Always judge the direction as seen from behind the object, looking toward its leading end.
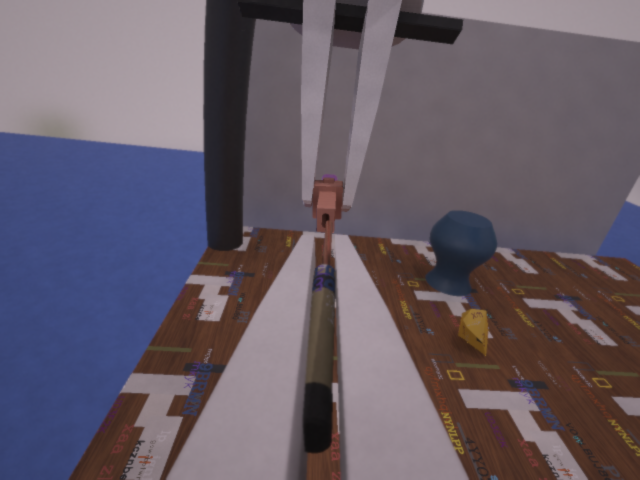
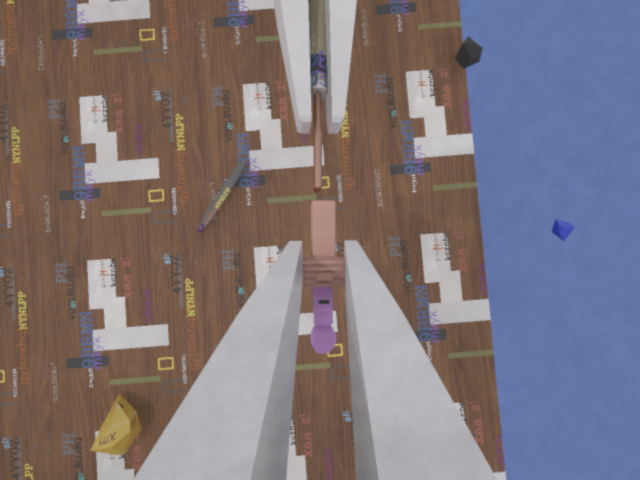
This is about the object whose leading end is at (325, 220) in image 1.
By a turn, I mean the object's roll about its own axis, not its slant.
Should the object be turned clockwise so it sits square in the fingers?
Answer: no
